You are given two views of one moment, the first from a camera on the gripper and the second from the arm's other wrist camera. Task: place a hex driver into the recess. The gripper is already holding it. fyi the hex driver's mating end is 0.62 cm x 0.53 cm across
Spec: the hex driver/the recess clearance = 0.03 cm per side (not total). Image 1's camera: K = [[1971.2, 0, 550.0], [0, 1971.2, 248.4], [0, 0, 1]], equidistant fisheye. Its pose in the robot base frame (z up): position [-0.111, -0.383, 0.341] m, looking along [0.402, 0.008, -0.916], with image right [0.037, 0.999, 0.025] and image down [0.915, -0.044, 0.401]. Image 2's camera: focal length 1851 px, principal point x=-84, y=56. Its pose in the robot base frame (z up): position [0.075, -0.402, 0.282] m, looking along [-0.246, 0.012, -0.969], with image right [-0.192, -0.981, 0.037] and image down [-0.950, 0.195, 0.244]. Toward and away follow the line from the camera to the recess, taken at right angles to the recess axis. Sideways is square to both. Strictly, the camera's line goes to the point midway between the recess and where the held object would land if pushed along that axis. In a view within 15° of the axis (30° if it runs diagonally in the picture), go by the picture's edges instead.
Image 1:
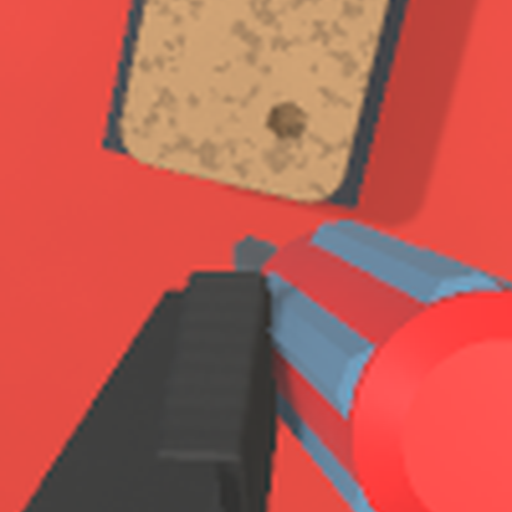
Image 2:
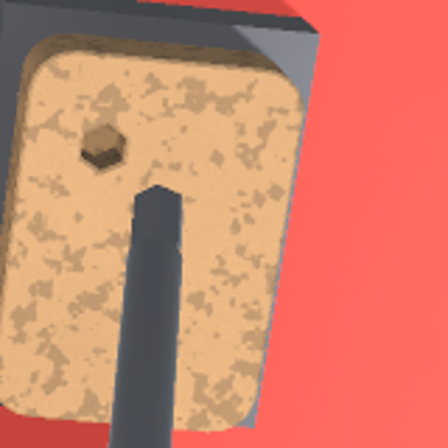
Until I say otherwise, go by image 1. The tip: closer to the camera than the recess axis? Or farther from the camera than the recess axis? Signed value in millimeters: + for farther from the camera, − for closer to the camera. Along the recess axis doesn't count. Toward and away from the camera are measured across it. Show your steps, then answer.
Image 1: tip at x=250, y=255, recess at x=286, y=122
Image 2: tip at x=159, y=203, recess at x=104, y=148
Let g be the gap along the axis, d the offset away from image 1's camera, and s the offset to the right in image 1
s ≈ 0.2 mm
In image 1 it looks 19.9 mm out along the axis: 0.36 g + 0.93 d = 19.9
In image 2 it looks 8.3 mm out along the axis: 0.32 g - 0.78 d - 0.53 s = 8.3
Solving: g = 40.4 mm, d = 5.8 mm
=> 5.8
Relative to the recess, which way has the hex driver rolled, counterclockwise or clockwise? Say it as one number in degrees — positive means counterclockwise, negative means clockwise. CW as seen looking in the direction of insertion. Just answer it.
13
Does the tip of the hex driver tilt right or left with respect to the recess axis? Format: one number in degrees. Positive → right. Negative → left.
-8
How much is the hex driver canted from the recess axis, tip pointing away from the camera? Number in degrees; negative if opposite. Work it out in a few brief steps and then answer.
Tip at x=250, y=255
50 mm back along its center line: x=298, y=290
If it were straight, that would be at x=204, y=420
The difference has a component of 135.1 px closer to the camera
At about 7.31 px/mm, that's 135.1 / 7.31 = 18.5 mm
Its tail end leans asin(18.5 / 50) = 22° that way, so its tip points farther from the camera
=> 22
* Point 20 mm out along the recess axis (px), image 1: x=273, y=167
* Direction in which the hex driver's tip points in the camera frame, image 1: [-0.26, -0.08, 0.96]
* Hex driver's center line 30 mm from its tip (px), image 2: x=144, y=387
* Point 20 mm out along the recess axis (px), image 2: x=125, y=194
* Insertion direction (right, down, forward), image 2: [-0.04, -0.24, 0.97]
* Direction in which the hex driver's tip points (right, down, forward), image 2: [0.16, -0.56, 0.81]
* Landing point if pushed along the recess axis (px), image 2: x=110, y=107
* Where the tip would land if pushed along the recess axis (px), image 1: x=278, y=155
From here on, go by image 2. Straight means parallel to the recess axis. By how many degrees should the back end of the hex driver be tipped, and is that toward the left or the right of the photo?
19°, toward the right.
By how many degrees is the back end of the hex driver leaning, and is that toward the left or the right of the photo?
19°, toward the left.
